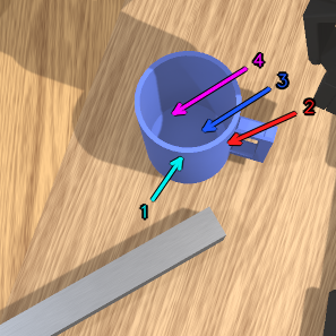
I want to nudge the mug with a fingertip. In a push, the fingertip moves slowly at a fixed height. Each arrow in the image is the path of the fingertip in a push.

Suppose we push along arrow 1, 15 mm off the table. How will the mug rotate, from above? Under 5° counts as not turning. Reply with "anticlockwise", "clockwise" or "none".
none
